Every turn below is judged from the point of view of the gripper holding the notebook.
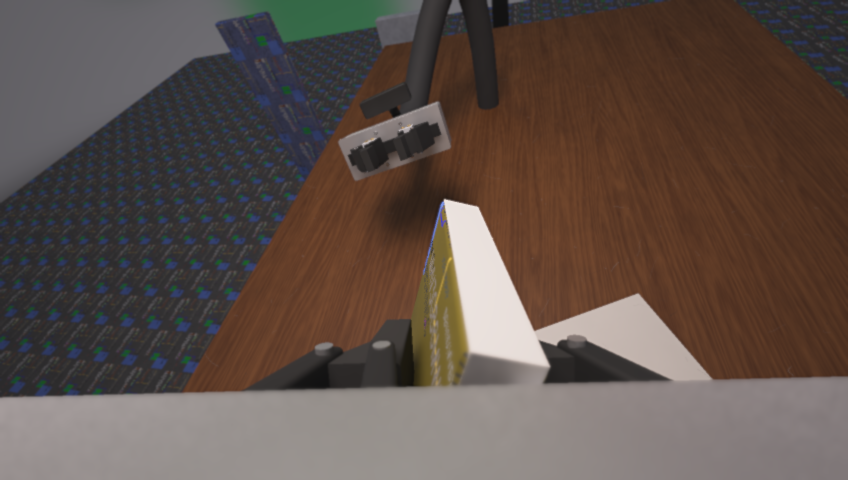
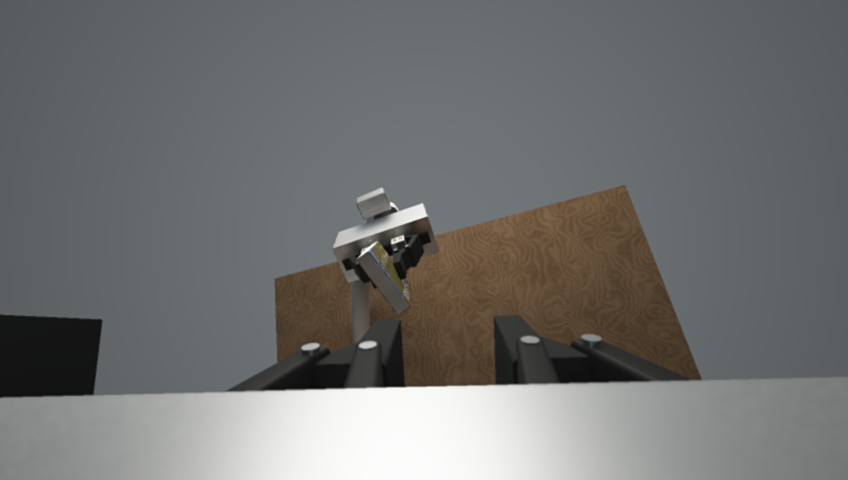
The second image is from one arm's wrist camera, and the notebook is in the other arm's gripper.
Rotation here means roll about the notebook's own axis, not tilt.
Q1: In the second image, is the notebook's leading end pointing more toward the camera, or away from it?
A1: toward

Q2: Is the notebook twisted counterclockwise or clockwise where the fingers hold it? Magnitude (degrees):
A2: clockwise, 16.8°

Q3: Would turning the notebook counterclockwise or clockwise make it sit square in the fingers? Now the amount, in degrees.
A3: counterclockwise, 16.8°
